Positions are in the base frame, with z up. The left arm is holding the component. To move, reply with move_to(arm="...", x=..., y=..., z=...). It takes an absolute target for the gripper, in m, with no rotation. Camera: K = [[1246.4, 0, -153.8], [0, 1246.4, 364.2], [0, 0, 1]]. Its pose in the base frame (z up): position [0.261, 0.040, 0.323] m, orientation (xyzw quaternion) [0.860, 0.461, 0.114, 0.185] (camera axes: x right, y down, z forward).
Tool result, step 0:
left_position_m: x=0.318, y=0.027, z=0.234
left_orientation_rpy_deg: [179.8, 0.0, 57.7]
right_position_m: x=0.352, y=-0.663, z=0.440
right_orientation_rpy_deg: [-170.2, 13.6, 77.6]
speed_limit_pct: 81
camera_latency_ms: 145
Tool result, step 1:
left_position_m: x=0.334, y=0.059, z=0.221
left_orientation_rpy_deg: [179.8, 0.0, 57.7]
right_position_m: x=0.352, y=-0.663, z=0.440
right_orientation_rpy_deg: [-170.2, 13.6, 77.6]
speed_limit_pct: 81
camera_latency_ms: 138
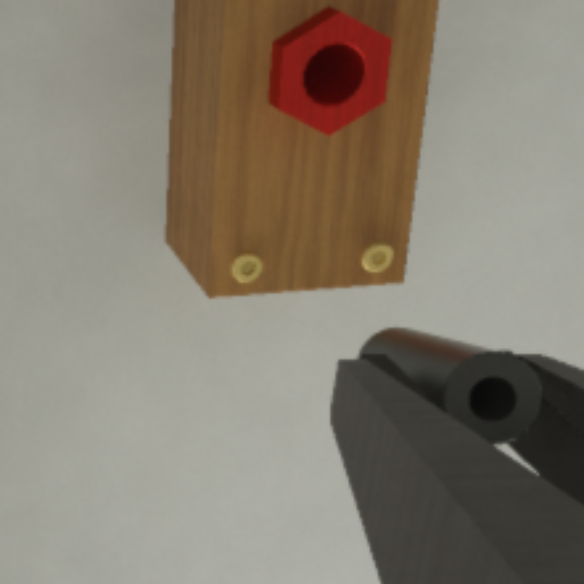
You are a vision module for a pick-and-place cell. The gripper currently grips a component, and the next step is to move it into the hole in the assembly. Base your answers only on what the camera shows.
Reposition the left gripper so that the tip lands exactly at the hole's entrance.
move_to(arm="left", x=0.331, y=0.082, z=0.153)

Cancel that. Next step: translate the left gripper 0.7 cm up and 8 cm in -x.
move_to(arm="left", x=0.254, y=0.059, z=0.228)

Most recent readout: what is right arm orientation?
[-170.2, 13.6, 77.6]
